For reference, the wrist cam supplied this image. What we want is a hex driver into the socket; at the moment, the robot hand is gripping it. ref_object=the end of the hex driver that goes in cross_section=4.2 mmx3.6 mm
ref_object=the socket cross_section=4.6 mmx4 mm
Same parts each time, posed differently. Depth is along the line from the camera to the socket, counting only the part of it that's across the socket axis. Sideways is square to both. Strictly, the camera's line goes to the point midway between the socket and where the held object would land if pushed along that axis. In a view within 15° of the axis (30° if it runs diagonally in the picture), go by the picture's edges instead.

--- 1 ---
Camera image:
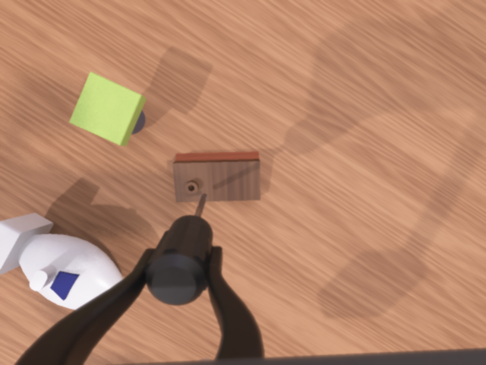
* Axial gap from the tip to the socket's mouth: 4.1 mm

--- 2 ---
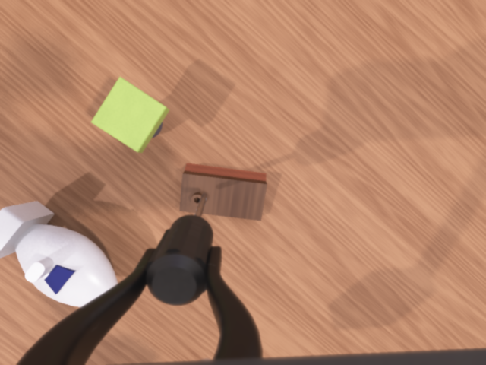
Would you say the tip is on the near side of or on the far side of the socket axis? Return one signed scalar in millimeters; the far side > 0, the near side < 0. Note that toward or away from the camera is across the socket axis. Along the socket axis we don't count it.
-7.7
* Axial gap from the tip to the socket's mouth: 6.0 mm

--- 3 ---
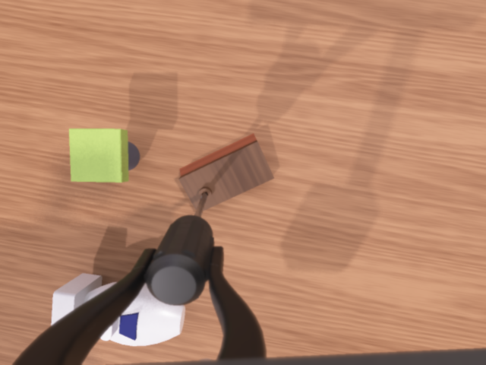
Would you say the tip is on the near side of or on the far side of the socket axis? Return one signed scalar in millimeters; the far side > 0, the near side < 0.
0.1
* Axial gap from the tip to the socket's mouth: 2.6 mm

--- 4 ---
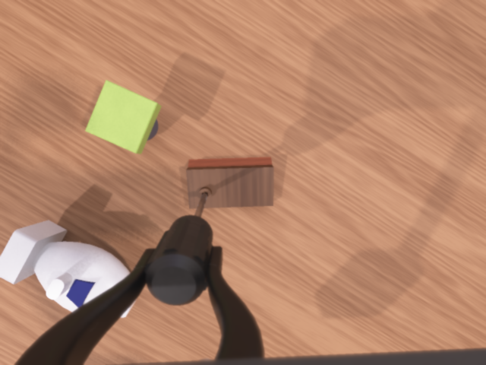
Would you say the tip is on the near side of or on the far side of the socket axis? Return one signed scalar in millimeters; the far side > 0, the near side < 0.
0.0
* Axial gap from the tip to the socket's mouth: 2.4 mm

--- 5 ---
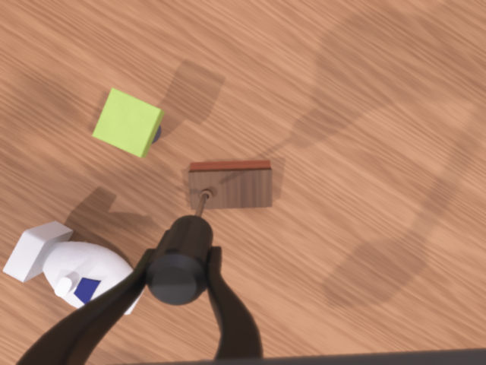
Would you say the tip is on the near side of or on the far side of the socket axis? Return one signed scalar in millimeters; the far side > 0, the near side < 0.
-3.5
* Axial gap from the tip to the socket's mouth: 9.5 mm

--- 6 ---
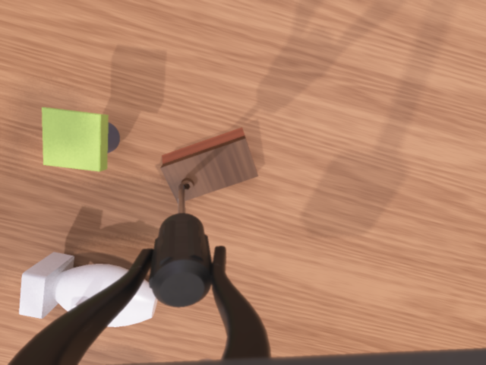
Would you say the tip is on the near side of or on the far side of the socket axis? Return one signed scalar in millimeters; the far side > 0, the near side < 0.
0.0
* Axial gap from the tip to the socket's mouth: 1.9 mm
